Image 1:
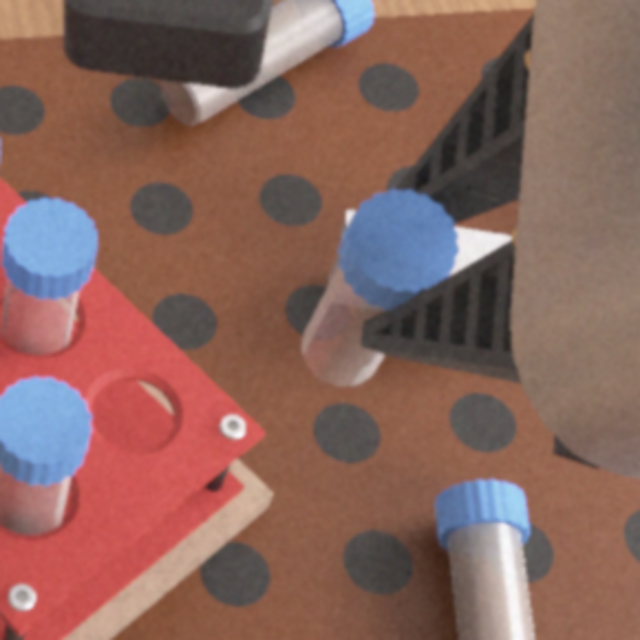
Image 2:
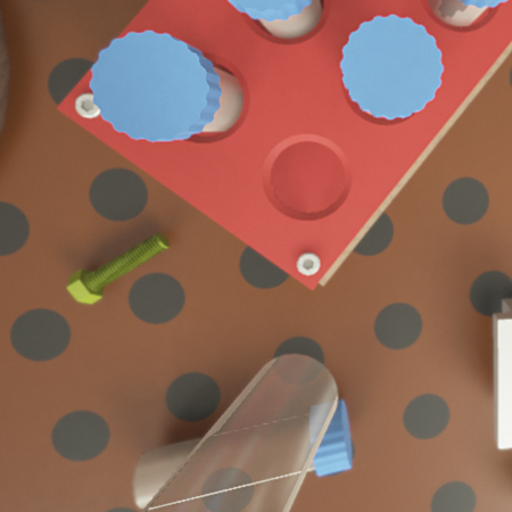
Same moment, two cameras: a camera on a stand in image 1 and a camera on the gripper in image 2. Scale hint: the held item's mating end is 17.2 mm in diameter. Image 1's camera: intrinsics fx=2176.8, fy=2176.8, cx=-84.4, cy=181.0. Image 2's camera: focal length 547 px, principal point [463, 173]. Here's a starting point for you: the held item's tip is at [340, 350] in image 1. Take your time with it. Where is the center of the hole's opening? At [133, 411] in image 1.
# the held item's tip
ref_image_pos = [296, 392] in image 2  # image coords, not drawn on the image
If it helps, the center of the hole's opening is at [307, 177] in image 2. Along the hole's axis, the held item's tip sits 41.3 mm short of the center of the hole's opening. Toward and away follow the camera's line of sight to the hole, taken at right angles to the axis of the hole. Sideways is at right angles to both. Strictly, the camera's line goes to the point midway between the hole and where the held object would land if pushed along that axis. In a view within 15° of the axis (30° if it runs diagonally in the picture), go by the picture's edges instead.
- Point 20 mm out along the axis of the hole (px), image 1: [144, 369]
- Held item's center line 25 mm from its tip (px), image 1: [363, 310]
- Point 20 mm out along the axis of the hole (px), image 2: [299, 184]
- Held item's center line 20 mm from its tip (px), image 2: [260, 450]
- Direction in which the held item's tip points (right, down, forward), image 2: [0.00, -0.08, 1.00]
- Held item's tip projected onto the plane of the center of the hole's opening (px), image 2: [313, 323]
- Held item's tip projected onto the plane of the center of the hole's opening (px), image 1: [304, 438]
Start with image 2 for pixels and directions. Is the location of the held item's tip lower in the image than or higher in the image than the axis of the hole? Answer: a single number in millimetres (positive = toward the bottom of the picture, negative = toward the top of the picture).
40
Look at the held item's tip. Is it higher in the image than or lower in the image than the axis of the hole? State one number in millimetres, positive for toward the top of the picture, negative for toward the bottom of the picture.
-40
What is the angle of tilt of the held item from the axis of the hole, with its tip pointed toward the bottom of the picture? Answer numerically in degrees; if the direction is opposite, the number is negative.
-0.4
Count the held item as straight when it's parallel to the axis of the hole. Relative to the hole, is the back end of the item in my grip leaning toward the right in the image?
No
